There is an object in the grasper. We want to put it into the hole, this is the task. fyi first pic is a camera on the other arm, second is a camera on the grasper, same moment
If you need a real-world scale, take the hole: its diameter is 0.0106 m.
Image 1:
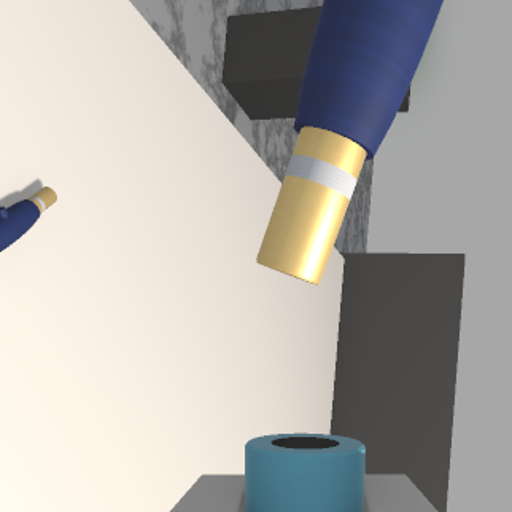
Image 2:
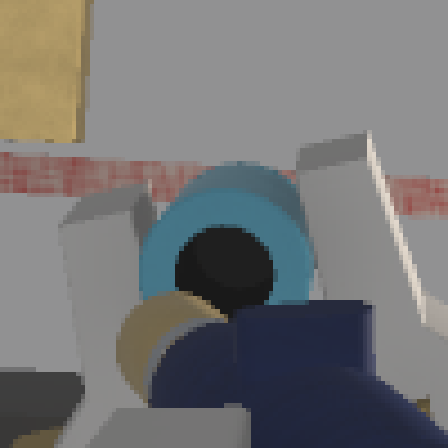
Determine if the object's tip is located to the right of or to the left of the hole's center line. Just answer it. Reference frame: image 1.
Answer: left

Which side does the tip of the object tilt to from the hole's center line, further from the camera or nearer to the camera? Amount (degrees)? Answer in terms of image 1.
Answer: 4° further

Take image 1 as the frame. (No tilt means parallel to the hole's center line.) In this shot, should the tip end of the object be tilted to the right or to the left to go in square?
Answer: It should be tilted to the right.

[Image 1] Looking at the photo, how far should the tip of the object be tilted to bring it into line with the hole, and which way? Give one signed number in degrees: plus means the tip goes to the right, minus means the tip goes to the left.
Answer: 19°

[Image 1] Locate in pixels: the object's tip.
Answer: (287, 274)

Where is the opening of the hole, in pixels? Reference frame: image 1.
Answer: (305, 442)

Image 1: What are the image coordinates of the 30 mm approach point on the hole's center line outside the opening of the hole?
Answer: (308, 244)

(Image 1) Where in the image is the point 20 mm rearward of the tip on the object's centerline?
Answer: (334, 141)

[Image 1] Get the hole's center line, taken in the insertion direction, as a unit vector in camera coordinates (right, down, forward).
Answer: [-0.02, 1.00, 0.08]

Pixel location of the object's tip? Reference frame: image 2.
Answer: (170, 345)

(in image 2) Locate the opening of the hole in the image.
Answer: (224, 274)

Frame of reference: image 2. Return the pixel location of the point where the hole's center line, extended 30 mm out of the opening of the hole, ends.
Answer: (194, 337)

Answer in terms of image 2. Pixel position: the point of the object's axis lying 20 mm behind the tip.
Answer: (225, 396)

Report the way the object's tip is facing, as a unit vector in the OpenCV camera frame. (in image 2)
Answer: [-0.32, -0.08, 0.94]

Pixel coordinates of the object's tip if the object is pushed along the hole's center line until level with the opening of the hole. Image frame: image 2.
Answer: (198, 291)

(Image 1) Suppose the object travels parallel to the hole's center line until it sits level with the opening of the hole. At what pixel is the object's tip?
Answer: (285, 443)

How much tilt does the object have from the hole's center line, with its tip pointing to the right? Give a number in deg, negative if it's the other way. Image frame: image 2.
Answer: -19

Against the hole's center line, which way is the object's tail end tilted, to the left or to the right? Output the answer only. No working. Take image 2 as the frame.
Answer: right
